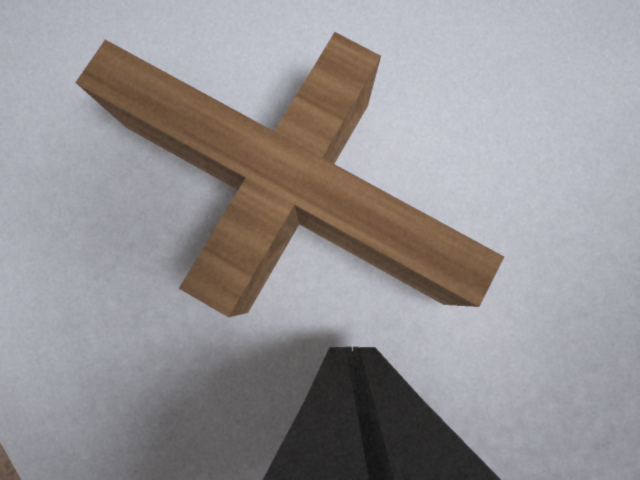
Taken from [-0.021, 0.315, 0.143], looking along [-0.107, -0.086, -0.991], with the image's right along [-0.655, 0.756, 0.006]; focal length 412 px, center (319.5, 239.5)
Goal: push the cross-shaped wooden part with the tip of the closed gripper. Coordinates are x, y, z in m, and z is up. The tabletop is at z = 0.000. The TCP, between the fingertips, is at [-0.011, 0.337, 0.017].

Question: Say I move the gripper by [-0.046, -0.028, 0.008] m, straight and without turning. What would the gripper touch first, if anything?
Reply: The cross-shaped wooden part

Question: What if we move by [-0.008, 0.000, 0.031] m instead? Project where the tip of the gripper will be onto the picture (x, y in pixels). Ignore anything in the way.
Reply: [384, 369]
